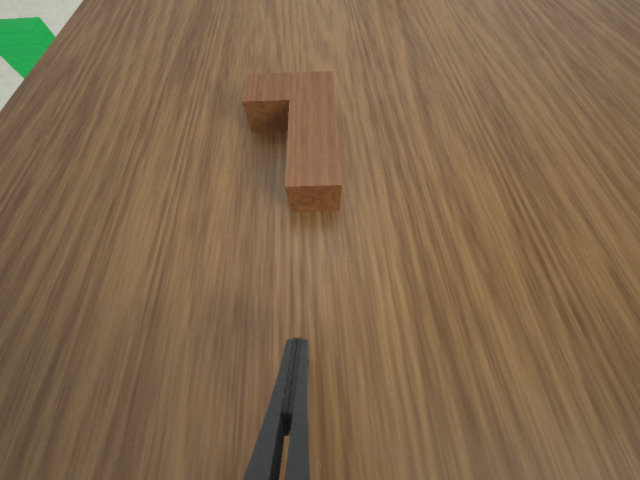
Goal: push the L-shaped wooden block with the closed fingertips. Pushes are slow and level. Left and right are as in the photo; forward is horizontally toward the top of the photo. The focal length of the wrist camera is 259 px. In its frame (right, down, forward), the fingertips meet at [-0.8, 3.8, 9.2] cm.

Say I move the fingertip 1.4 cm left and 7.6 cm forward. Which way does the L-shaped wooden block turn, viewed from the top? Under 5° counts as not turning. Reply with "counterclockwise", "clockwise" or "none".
none
